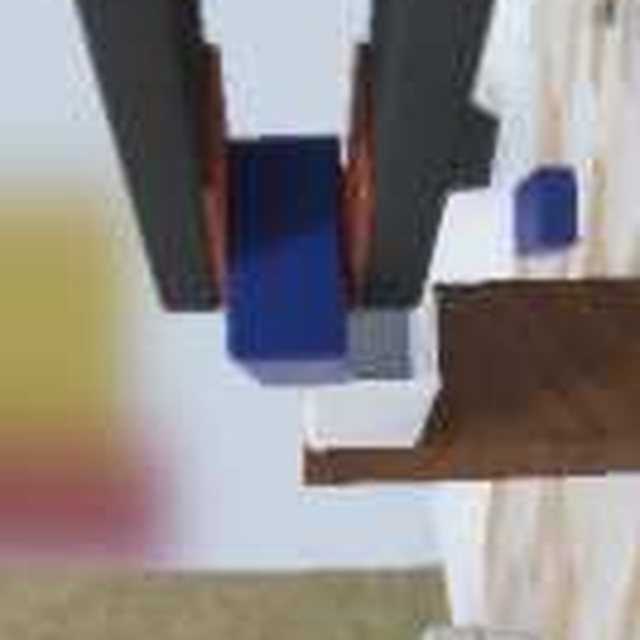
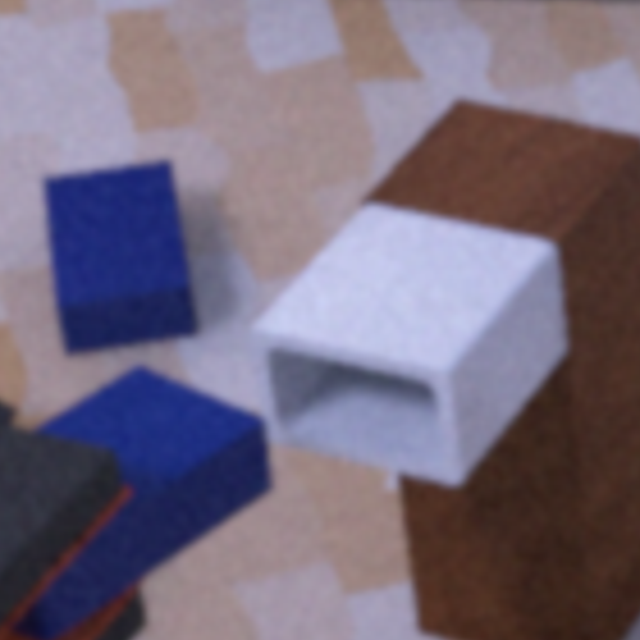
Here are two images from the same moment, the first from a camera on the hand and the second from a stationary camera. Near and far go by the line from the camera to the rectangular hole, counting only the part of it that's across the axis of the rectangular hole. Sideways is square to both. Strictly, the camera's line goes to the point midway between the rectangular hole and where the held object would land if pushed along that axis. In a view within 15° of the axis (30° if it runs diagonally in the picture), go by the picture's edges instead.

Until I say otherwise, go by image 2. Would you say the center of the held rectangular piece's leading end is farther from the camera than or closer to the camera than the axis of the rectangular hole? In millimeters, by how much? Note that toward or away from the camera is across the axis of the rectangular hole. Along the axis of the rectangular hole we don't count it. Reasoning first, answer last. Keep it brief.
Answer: Image 2: tip at [208, 424], rectangular hole at [355, 407]
Image 1: tip at [304, 300], rectangular hole at [370, 298]
Let g be the gap along the axis, d the offset away from image 2's camera, and s the offset to the right in image 2
s ≈ -11.6 mm
In image 2 it looks 12.4 mm out along the axis: 0.73 g + 0.68 d + 0.01 s = 12.4
In image 1 it looks -7.7 mm across the axis (right is positive): 0.89 d + 0.46 s = -7.7
Solving: g = 19.6 mm, d = -2.7 mm
So: Closer, 2.7 mm
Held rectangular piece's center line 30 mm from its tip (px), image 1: [289, 257]
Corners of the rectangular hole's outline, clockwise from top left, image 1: [320, 222], [414, 220], [423, 379], [324, 381]
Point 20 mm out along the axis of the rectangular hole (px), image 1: [380, 239]
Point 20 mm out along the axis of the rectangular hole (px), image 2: [273, 502]
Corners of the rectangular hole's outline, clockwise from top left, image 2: [264, 344], [434, 382], [445, 469], [278, 430]
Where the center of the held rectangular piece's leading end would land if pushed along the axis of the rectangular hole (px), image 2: [291, 333]
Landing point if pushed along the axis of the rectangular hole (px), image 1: [303, 352]
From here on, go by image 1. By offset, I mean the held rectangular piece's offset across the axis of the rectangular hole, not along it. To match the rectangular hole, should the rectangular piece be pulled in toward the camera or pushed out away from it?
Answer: Pushed out
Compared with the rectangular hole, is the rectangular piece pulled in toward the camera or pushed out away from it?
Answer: Pulled in
